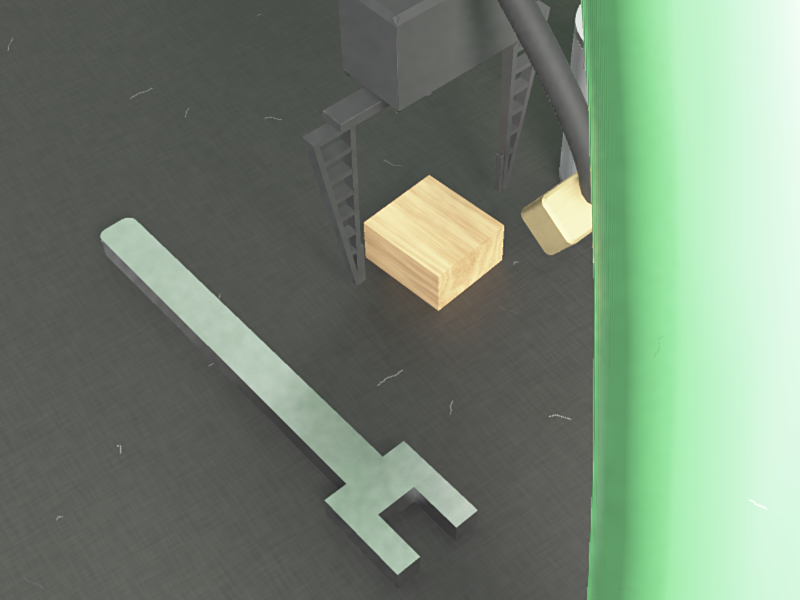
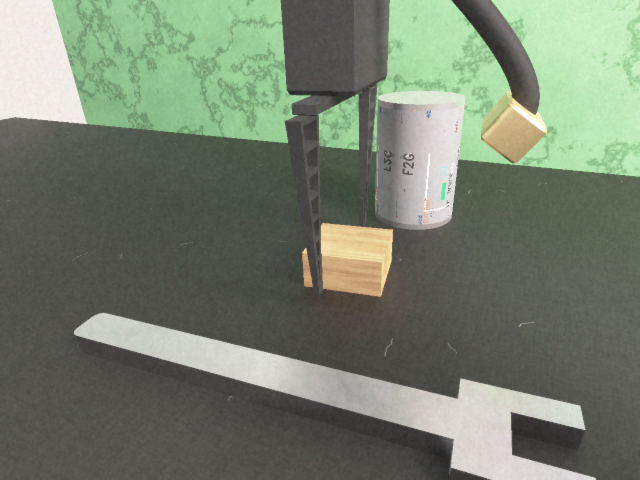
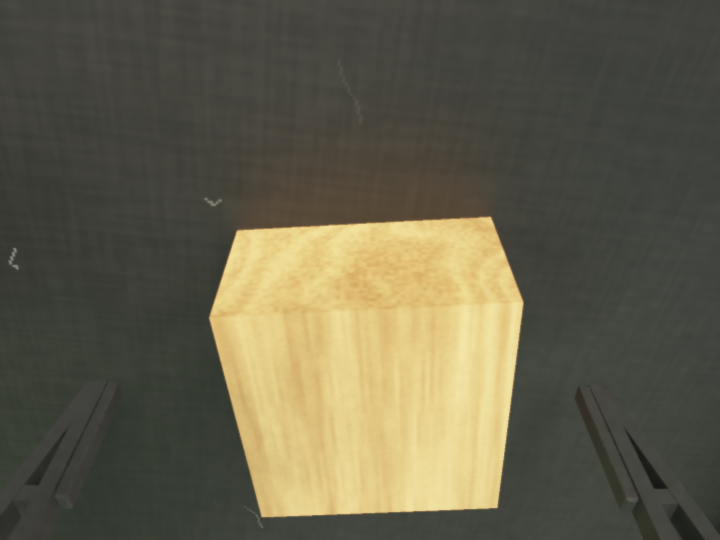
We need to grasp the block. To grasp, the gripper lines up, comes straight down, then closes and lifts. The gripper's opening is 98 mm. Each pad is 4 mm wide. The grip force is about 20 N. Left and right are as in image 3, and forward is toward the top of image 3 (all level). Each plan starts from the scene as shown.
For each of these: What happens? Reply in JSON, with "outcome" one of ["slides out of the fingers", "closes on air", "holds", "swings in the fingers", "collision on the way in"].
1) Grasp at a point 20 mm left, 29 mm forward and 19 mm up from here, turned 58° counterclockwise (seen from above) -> {"outcome": "closes on air"}
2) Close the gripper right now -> {"outcome": "holds"}
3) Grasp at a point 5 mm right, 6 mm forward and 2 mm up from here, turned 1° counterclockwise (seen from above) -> {"outcome": "holds"}
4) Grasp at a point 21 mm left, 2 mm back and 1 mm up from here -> {"outcome": "collision on the way in"}
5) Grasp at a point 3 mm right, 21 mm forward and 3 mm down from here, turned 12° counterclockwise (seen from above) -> {"outcome": "holds"}
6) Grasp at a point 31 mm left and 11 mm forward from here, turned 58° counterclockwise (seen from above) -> {"outcome": "collision on the way in"}
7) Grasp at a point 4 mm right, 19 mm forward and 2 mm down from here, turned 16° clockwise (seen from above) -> {"outcome": "holds"}
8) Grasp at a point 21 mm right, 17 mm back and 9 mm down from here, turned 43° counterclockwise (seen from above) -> {"outcome": "slides out of the fingers"}
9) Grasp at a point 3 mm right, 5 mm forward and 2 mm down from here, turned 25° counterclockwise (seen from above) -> {"outcome": "holds"}
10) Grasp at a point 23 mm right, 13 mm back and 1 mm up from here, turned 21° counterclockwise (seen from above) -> {"outcome": "slides out of the fingers"}
